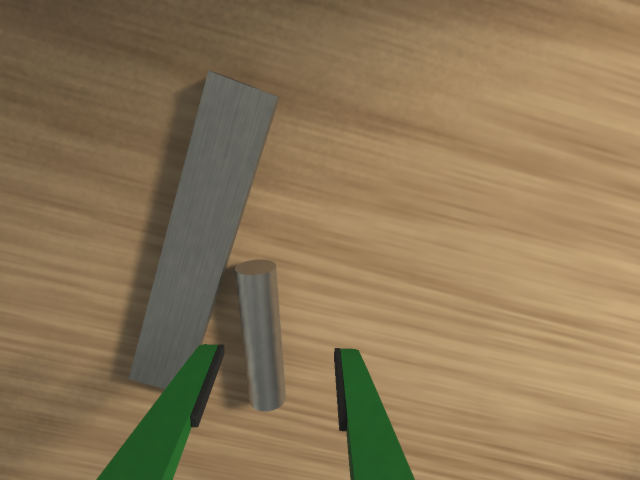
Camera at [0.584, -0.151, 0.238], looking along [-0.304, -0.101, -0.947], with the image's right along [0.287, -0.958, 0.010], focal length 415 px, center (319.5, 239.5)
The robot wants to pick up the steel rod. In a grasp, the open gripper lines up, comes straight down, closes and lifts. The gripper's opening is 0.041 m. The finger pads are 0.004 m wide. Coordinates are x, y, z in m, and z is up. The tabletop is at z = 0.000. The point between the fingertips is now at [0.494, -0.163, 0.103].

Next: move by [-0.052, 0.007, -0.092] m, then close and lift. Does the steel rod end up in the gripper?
Yes.

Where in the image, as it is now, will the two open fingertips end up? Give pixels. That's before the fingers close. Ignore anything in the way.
[225, 332] and [291, 334]

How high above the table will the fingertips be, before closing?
0.012 m
